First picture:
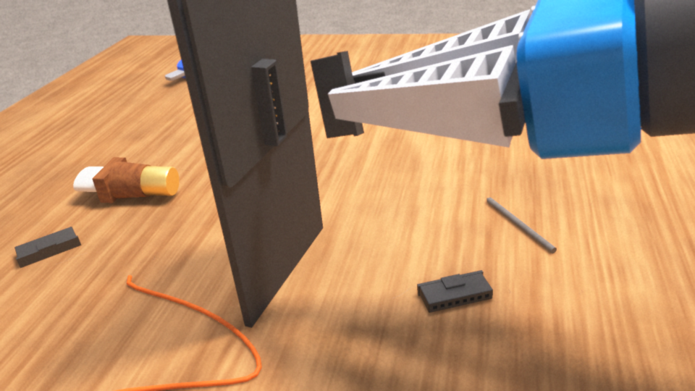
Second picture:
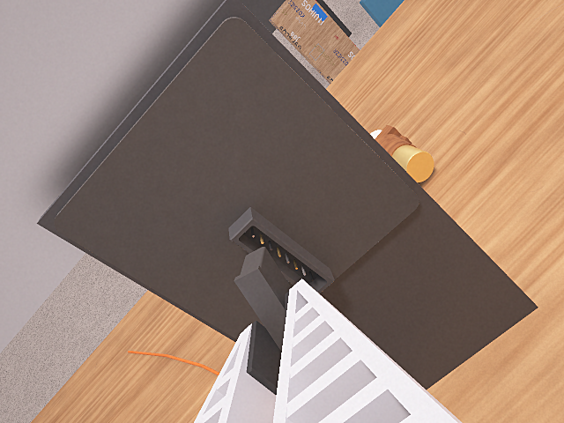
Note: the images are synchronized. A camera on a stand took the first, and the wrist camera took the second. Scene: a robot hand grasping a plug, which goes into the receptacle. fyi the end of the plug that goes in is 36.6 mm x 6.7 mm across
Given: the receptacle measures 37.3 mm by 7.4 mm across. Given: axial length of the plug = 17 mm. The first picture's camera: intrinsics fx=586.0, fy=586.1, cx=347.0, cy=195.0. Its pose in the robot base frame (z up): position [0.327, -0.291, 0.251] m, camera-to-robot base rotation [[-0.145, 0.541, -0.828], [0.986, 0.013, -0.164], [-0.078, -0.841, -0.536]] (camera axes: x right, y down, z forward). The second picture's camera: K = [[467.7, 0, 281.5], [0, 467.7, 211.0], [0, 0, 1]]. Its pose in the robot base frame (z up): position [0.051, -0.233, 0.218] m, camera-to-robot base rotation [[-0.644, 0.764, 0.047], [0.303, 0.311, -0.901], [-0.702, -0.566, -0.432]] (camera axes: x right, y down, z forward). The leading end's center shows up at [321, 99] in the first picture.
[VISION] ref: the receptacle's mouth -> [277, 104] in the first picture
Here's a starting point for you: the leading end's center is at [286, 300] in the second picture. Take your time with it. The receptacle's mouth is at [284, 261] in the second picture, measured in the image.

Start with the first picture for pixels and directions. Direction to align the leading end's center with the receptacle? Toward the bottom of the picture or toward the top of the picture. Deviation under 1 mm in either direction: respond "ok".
down
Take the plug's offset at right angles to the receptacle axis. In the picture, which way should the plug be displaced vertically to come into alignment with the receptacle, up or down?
Down
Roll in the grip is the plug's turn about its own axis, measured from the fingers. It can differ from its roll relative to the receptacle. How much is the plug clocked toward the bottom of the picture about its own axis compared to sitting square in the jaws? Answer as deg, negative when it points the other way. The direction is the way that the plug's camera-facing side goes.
-16
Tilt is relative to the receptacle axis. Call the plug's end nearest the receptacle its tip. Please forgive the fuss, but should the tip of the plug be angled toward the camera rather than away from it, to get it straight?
Yes
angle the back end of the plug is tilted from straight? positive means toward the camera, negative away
+7°
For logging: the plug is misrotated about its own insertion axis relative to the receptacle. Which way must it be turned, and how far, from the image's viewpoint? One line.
counterclockwise 15 degrees
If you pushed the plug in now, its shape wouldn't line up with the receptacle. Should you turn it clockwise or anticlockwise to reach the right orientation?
Turn it anticlockwise.
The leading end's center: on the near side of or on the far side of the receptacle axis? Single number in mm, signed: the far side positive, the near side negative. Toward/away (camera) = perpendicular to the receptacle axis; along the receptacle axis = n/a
-2
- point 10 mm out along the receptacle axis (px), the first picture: [295, 105]
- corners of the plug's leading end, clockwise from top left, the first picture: [309, 60], [316, 59], [333, 136], [326, 138]
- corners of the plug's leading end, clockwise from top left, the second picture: [244, 255], [264, 245], [326, 342], [307, 351]
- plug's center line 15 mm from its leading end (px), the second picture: [284, 328]
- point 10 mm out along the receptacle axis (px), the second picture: [289, 279]
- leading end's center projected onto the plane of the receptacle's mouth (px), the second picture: [275, 254]
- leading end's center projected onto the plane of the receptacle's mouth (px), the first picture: [276, 95]
